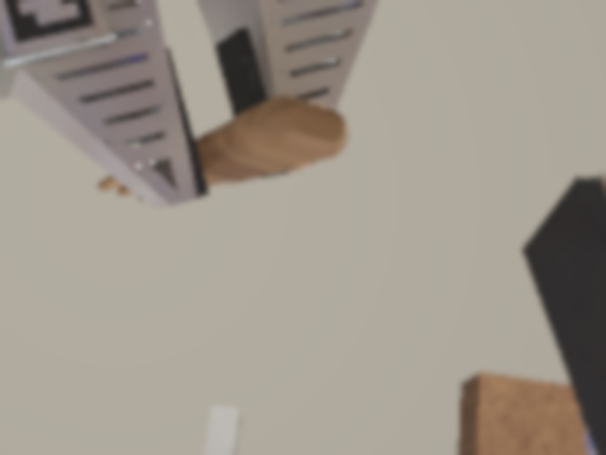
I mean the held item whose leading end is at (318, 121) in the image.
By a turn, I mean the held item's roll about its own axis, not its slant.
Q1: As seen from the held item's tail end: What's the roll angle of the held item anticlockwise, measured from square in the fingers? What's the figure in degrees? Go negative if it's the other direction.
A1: 29

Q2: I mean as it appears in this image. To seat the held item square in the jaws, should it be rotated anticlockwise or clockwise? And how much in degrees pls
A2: 29° anticlockwise
